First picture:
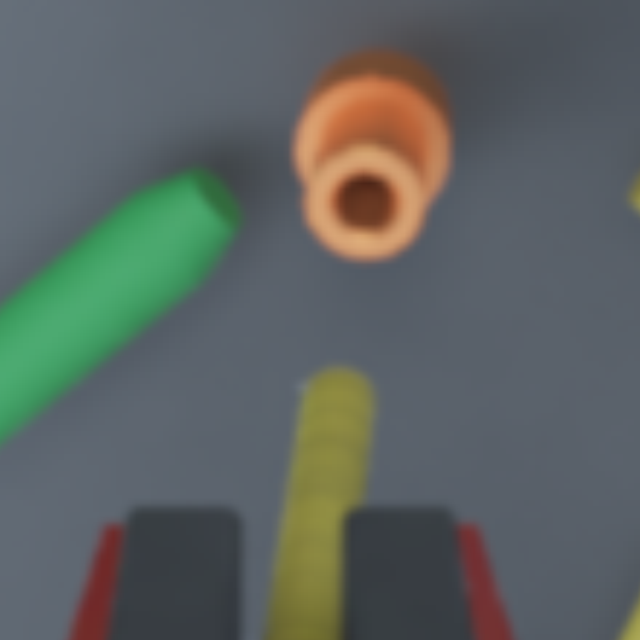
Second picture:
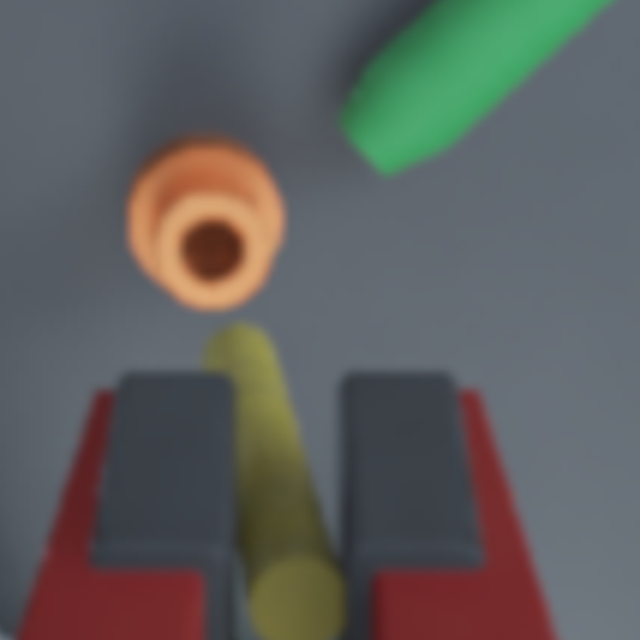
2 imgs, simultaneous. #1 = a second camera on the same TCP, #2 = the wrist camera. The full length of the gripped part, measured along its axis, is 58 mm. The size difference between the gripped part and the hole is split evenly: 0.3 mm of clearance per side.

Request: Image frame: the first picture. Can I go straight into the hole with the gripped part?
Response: Yes. It's lined up and straight, so push it straight in.
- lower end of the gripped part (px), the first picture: x=339, y=400
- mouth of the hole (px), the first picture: x=365, y=205
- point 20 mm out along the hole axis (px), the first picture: x=353, y=291
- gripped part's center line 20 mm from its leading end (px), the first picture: x=322, y=521
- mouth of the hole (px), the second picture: x=212, y=251
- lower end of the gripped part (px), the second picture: x=238, y=359
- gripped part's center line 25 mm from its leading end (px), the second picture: x=259, y=447
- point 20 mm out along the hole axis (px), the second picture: x=224, y=299
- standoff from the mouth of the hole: 41.4 mm
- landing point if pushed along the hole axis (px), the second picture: x=211, y=251
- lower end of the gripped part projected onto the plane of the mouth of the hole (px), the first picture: x=367, y=205
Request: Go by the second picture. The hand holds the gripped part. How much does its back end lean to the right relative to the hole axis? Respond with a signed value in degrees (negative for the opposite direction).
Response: 0
